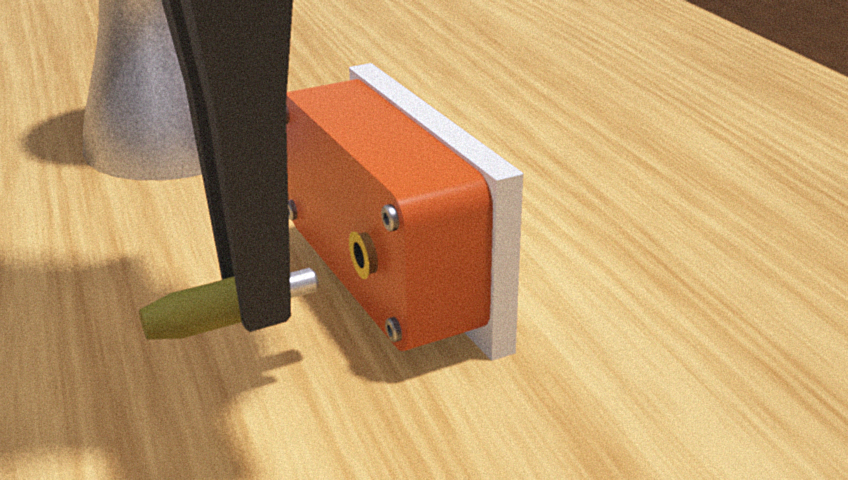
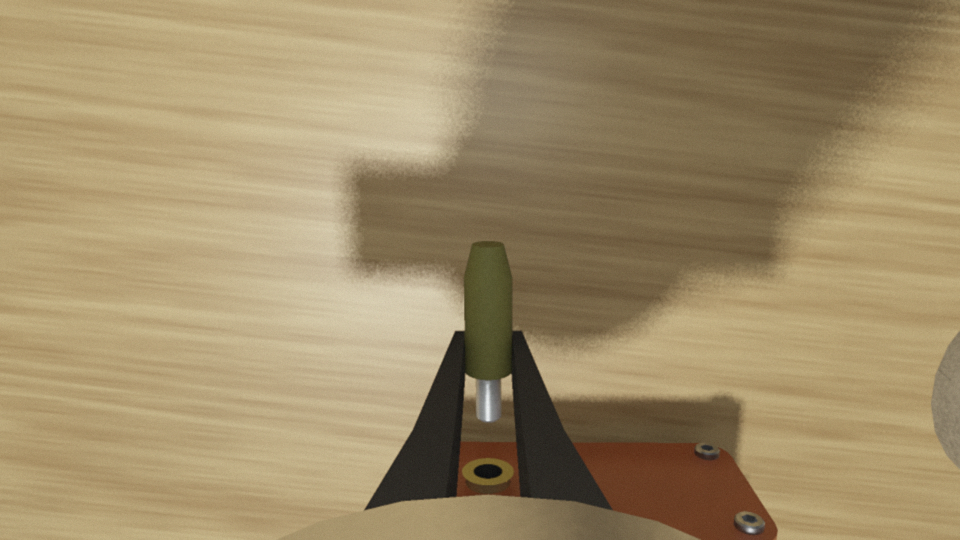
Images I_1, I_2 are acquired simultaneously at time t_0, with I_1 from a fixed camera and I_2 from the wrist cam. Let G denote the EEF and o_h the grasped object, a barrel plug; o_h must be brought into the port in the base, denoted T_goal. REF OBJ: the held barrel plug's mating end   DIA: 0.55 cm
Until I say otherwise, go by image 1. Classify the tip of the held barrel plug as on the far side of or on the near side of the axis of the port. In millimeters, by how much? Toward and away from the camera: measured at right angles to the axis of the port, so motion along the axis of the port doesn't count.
2 mm to the far side
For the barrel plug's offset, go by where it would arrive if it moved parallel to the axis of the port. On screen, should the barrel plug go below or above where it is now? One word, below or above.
above
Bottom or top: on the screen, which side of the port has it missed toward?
bottom
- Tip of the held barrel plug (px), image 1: (315, 279)
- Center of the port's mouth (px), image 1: (359, 255)
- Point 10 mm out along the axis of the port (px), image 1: (317, 265)
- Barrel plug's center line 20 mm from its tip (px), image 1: (228, 301)
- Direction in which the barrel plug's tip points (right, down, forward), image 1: [0.89, -0.23, 0.40]
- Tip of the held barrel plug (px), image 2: (488, 418)
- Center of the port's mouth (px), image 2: (488, 471)
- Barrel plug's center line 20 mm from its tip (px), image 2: (488, 330)
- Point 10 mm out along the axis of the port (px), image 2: (487, 428)
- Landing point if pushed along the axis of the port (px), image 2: (488, 463)
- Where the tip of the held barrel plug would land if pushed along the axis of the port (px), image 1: (359, 267)
